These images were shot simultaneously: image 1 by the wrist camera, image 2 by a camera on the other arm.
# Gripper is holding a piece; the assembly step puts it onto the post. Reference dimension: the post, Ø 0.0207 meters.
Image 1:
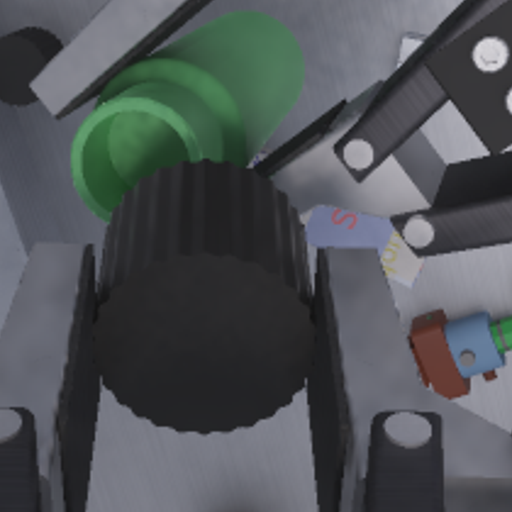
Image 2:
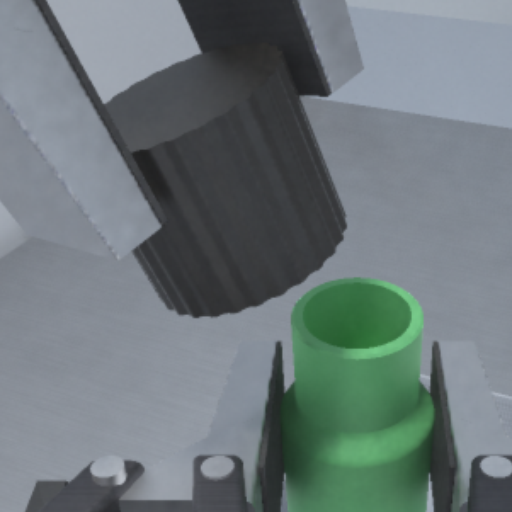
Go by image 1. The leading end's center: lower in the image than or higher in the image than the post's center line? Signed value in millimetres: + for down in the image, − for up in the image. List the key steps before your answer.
Leading end at [205, 248], post at [135, 166]
Gap along the axis ≈ 14.8 mm
Pushed straight on, it lands at [225, 220]
Its miss has a component of 49.9 px down in the image
Scale that way ≈ 6.52 px/mm
Offset = 49.9 / 6.52 = 7.7 mm
Answer: 7.7
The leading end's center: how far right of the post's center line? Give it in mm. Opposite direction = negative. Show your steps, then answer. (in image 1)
Leading end at [205, 248], post at [135, 166]
Gap along the axis ≈ 14.8 mm
Pushed straight on, it lands at [225, 220]
Its miss has a component of 88.8 px right
Scale that way ≈ 6.54 px/mm
Offset = 88.8 / 6.54 = 13.6 mm
Answer: 13.6
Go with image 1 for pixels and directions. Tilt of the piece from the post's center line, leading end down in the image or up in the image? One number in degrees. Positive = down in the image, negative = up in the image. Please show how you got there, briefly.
Leading end at [205, 248]
20 mm back along its center line: [204, 334]
If it were straight, that would be at [173, 294]
The difference has a component of 41.3 px down in the image
At about 7.62 px/mm, that's 41.3 / 7.62 = 5.4 mm
Its tail end leans asin(5.4 / 20) = 16° that way, so its leading end points up in the image
Answer: -16
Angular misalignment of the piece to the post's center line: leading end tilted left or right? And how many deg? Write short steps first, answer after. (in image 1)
Leading end at [205, 248]
20 mm back along its center line: [204, 334]
If it were straight, that would be at [173, 294]
The difference has a component of 28.9 px right
At about 7.94 px/mm, that's 28.9 / 7.94 = 3.6 mm
Its tail end leans asin(3.6 / 20) = 10° that way, so its leading end points left
Answer: 10° left
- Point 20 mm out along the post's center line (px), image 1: [98, 199]
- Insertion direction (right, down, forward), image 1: [0.18, -0.33, 0.93]
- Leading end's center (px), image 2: [251, 253]
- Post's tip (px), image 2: [357, 314]
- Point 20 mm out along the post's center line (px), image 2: [357, 198]
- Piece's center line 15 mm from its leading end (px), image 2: [203, 155]
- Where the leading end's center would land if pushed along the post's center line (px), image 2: [260, 337]
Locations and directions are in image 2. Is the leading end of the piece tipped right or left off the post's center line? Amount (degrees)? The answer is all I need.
19° right
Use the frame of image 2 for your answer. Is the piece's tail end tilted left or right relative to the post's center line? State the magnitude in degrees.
19° left
